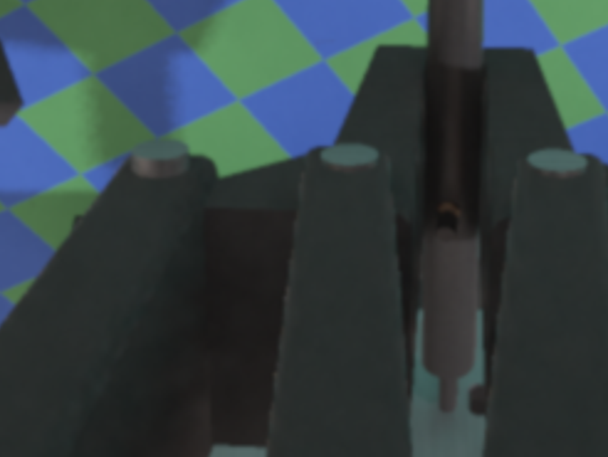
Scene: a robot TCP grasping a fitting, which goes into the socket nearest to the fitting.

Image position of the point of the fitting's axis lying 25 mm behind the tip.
[451, 255]
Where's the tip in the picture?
[448, 399]
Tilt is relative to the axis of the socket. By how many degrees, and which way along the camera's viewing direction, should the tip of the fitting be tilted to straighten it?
4.0° away from the camera
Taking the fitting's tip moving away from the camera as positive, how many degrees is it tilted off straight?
-4.0°
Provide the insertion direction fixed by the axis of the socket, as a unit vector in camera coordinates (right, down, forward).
[0.02, 0.79, 0.62]
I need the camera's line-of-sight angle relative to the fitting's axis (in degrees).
38.9
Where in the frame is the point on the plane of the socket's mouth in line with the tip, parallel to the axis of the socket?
[448, 400]
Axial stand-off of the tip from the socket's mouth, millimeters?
0.3 mm
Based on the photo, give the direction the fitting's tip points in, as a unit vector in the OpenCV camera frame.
[0.02, 0.83, 0.56]
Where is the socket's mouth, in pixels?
[478, 399]
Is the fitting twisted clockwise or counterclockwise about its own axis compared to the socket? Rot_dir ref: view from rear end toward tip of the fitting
Clockwise
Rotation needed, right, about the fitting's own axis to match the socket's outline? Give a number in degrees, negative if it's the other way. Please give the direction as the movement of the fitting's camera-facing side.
7.7
